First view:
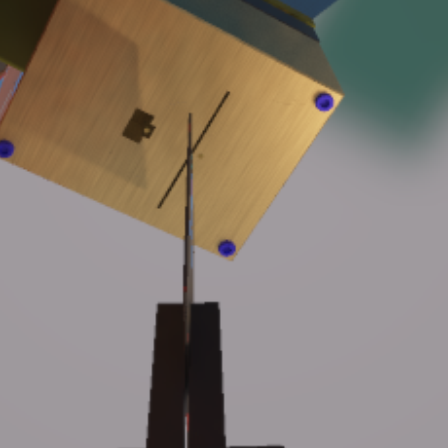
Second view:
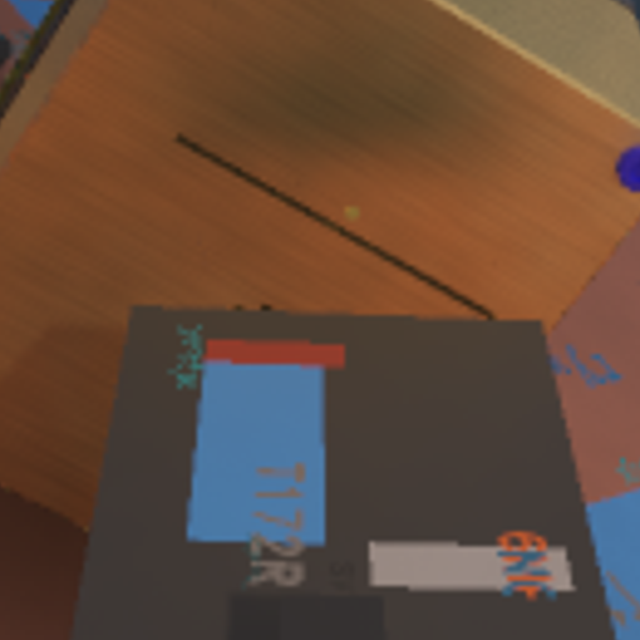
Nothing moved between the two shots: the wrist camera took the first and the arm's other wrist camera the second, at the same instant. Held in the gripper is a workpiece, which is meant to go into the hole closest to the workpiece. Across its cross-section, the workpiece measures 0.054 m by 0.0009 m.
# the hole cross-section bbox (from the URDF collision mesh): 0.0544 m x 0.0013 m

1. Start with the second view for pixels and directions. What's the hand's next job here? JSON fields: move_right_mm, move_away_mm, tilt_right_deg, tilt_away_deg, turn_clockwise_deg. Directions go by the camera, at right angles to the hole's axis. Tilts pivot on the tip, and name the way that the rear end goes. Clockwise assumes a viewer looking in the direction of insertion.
{"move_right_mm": 0.1, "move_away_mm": -0.1, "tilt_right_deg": -1, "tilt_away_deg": 0, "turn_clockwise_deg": 29}
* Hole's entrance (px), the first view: (192, 151)
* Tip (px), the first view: (191, 185)
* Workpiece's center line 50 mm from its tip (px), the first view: (189, 282)
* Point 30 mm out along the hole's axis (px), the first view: (191, 194)
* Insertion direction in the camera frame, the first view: [-0.03, -0.41, 0.91]
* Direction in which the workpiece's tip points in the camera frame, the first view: [-0.02, -0.43, 0.90]
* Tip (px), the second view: (338, 315)
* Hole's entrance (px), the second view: (339, 229)
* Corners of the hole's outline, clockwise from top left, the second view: (185, 137), (491, 311), (486, 317), (180, 144)
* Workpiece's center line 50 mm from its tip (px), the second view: (345, 555)
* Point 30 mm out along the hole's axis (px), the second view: (338, 336)
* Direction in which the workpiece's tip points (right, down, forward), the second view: [-0.05, -0.42, 0.91]
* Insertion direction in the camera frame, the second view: [-0.03, -0.41, 0.91]
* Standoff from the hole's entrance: 24.3 mm
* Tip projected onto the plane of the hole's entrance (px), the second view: (339, 230)
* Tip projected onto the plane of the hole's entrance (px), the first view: (192, 151)
